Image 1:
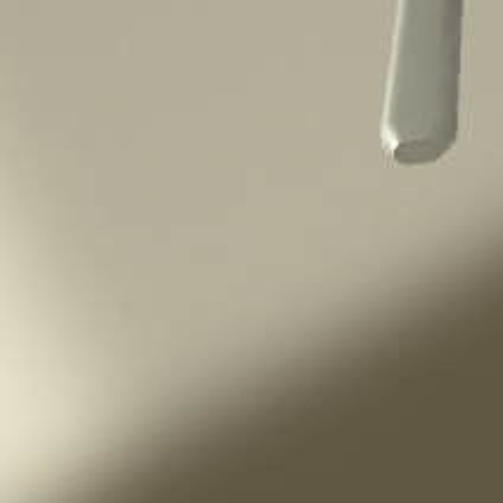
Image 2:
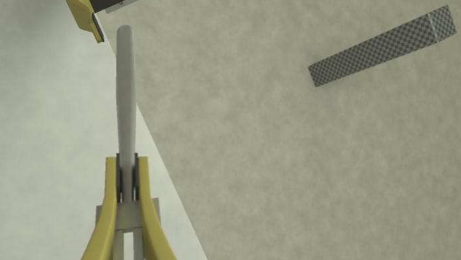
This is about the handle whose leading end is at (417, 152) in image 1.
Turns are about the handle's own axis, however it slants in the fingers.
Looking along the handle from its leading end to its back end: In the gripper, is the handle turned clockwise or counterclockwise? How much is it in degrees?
Clockwise, 9°
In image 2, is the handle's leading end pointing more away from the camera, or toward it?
Away
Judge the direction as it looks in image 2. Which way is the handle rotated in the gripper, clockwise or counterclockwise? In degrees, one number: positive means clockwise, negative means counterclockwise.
-9
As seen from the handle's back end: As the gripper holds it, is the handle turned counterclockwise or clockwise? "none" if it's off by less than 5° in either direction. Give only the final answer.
Counterclockwise
